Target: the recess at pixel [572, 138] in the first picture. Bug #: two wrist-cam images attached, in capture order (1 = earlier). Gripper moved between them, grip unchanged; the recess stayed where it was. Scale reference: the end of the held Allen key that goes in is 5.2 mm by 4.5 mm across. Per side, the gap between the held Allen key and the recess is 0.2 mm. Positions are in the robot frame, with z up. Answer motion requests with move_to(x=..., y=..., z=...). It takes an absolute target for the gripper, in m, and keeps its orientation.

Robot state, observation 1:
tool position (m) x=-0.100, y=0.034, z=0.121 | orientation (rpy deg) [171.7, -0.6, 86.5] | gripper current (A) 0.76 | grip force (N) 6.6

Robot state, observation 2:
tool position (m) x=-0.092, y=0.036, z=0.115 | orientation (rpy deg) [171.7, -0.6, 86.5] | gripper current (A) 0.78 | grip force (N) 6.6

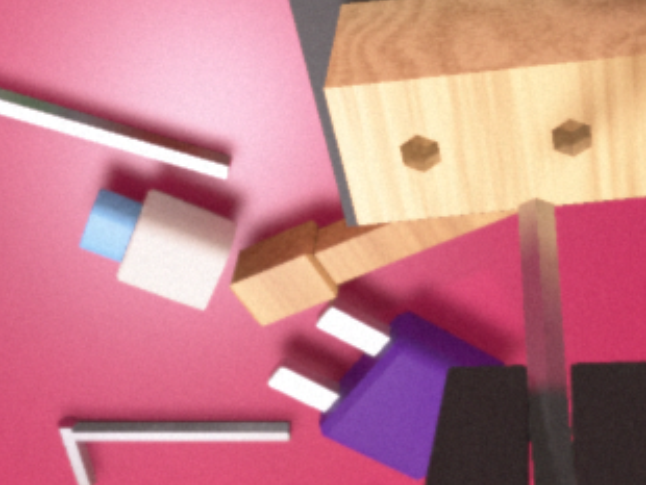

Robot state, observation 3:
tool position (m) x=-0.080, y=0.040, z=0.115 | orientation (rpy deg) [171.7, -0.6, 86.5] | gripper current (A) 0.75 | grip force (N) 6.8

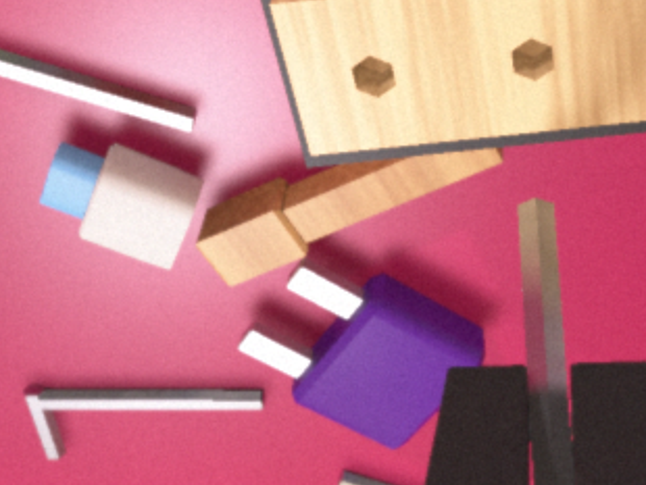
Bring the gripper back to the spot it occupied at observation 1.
move_to(x=-0.100, y=0.034, z=0.121)
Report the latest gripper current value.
0.75 A
